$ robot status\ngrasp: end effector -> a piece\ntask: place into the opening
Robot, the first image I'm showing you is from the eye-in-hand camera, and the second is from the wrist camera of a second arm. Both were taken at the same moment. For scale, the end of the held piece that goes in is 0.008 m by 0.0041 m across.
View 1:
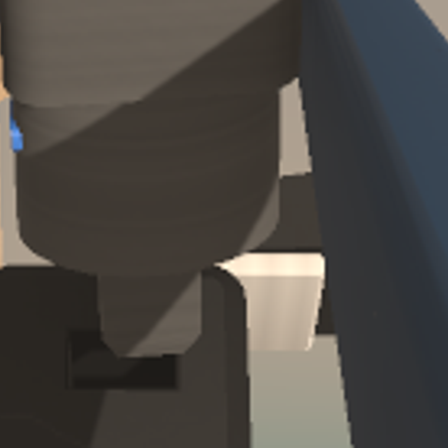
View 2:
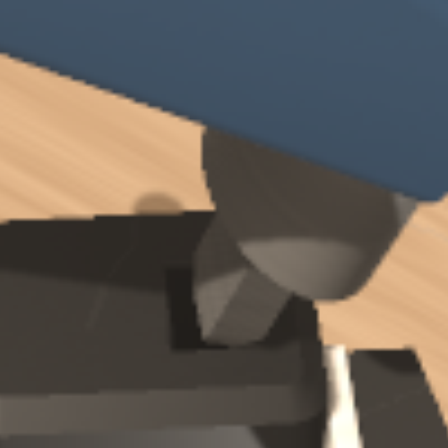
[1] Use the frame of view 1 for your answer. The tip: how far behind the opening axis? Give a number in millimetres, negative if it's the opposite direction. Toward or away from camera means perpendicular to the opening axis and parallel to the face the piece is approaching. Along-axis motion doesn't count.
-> 1
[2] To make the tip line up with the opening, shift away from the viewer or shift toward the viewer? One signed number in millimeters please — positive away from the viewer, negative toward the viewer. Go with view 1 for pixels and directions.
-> -1
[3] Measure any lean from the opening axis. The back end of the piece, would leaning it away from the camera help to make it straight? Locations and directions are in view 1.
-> No
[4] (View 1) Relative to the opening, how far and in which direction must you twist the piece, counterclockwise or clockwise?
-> Twist it 5° clockwise.
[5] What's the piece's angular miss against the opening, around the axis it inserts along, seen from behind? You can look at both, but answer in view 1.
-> 5 degrees counterclockwise
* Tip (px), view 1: (150, 343)
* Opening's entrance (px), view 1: (122, 357)
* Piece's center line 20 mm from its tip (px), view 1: (147, 148)
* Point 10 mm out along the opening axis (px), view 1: (122, 306)
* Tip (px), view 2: (214, 317)
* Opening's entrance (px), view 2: (202, 304)
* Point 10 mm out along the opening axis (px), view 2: (201, 208)
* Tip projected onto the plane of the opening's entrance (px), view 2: (214, 325)
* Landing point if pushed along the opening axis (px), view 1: (150, 347)
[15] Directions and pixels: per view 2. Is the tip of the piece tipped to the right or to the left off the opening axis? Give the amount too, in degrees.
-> Left, 23 degrees
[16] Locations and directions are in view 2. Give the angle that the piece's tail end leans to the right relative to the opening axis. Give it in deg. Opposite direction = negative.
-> 23
